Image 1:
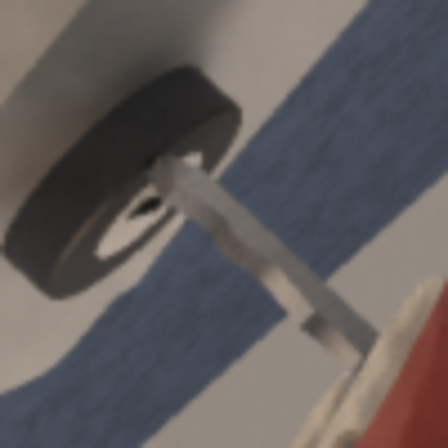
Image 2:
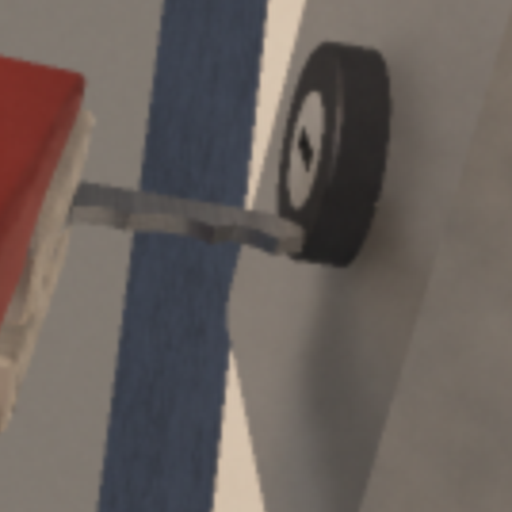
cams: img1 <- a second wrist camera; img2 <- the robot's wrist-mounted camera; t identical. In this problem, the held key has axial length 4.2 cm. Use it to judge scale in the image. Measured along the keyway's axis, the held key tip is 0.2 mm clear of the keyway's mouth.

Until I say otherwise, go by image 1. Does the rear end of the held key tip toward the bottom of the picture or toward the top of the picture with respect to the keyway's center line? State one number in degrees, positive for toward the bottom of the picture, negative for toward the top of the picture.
1

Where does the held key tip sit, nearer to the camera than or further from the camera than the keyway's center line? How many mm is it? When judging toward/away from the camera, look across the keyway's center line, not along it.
9.9 mm nearer

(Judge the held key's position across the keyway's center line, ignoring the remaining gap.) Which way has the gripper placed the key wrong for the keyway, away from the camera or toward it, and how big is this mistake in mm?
Toward the camera, 9.9 mm.
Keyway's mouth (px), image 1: [149, 205]
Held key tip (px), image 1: [157, 163]
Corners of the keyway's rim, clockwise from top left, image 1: [142, 199], [174, 189], [157, 210], [123, 221]
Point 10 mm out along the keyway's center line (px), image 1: [233, 281]
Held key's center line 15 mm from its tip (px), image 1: [289, 285]
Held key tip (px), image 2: [301, 239]
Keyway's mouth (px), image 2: [305, 149]
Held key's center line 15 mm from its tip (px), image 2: [157, 216]
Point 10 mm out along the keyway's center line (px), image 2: [213, 134]
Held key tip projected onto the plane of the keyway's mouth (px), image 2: [303, 240]
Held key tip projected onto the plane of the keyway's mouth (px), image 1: [156, 162]

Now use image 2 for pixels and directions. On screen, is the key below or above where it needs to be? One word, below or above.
below

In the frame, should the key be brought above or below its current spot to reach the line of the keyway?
Above

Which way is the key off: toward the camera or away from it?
Toward the camera, 4.7 mm.

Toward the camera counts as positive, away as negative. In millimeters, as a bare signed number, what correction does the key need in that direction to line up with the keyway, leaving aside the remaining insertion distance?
-4.7
